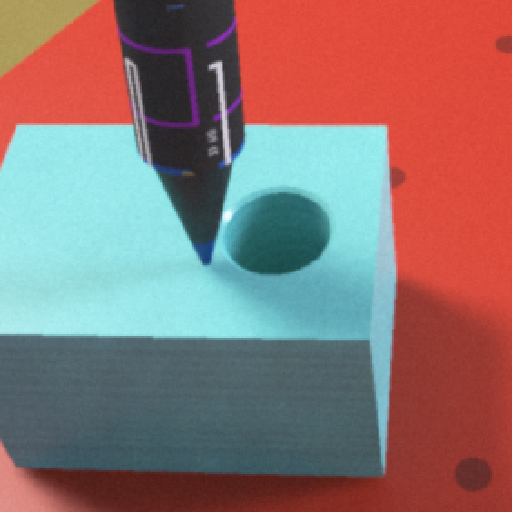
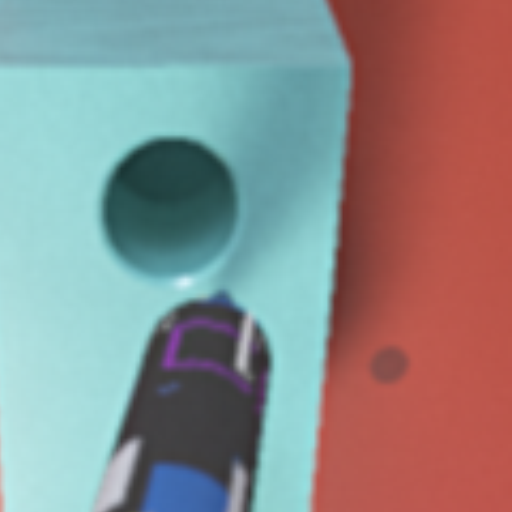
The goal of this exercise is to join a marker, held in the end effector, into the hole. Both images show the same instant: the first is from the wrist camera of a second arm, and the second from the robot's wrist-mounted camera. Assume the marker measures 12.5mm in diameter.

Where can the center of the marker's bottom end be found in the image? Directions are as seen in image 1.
(206, 262)
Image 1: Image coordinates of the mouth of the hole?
(276, 229)
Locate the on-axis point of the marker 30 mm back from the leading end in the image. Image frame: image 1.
(182, 64)
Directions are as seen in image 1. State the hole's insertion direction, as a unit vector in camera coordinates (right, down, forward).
[0.05, 0.68, 0.74]
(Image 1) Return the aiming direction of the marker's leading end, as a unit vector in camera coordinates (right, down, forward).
[-0.01, 0.76, 0.65]
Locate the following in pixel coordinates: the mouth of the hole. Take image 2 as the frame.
(170, 212)
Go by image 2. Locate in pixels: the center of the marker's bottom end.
(223, 295)
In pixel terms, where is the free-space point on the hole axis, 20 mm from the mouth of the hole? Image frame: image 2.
(175, 290)
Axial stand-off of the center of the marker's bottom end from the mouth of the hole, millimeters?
0.2 mm
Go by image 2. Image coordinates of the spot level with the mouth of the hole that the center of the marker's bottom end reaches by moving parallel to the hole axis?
(223, 294)
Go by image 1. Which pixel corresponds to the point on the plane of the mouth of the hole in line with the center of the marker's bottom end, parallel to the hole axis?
(206, 263)
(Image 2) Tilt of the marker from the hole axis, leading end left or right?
right
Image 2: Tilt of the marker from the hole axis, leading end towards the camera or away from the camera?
away
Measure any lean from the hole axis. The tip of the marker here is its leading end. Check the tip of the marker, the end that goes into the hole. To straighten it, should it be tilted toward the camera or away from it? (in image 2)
Toward the camera
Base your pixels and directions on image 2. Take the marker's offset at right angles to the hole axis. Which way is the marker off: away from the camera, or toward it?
away
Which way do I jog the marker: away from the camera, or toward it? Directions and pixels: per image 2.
toward
